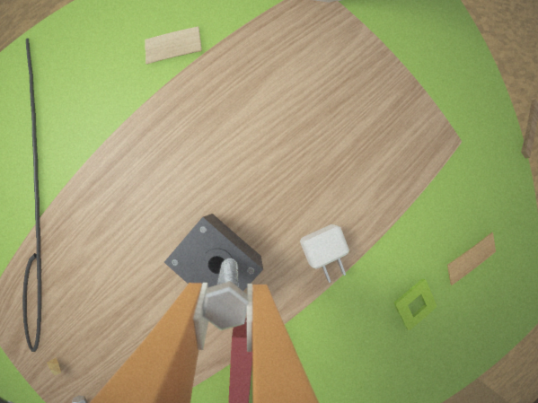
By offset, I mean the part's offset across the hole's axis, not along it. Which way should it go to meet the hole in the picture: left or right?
Left
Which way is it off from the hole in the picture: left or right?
Right
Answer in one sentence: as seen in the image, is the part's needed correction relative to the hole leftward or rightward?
Its needed correction is leftward.
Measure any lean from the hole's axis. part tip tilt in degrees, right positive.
-3
